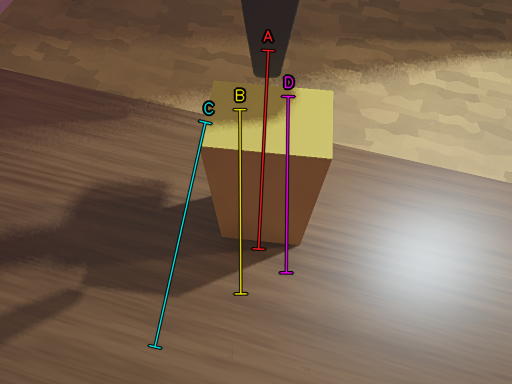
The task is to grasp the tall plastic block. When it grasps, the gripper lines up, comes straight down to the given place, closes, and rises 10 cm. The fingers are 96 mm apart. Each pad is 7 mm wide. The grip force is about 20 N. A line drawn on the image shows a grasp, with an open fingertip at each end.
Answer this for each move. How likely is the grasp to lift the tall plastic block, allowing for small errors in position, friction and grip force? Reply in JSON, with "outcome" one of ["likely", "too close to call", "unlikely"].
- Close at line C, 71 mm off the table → {"outcome": "unlikely"}
